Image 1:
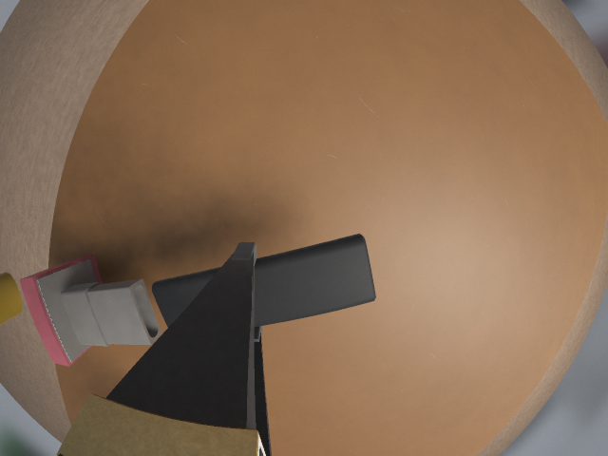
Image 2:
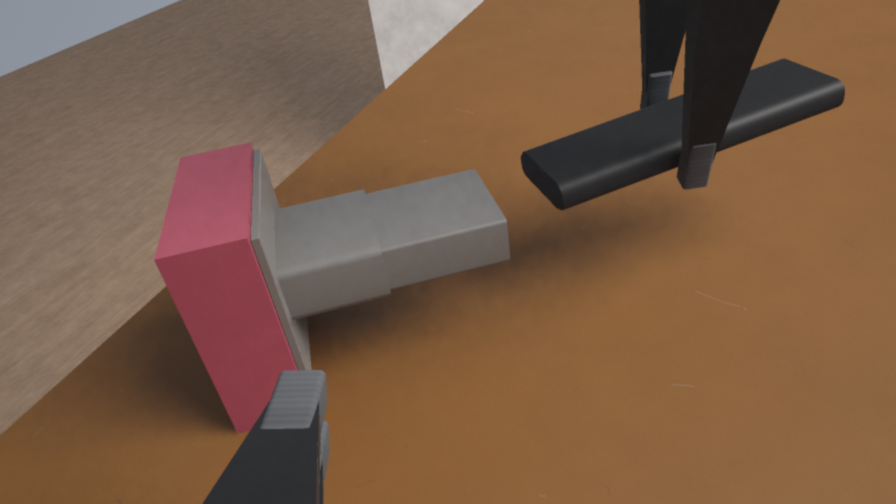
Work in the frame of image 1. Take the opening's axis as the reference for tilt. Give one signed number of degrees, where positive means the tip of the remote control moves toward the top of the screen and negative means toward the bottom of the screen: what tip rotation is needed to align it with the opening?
2
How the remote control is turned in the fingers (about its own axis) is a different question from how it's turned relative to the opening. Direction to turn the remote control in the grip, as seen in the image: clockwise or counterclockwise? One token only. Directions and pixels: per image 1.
counterclockwise
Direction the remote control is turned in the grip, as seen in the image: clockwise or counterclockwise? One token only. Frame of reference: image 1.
clockwise
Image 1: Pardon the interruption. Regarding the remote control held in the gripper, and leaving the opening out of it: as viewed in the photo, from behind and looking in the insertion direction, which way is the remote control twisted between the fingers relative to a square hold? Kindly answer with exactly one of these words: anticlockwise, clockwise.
clockwise
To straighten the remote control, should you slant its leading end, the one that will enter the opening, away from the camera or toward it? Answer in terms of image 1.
toward
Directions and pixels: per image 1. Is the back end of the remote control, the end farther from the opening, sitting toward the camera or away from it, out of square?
Toward the camera
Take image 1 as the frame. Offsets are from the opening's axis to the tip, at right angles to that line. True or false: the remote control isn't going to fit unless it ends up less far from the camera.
False
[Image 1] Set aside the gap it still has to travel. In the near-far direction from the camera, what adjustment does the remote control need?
Move it farther from the camera.
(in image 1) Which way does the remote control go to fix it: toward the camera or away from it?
Away from the camera, 7.9 mm.
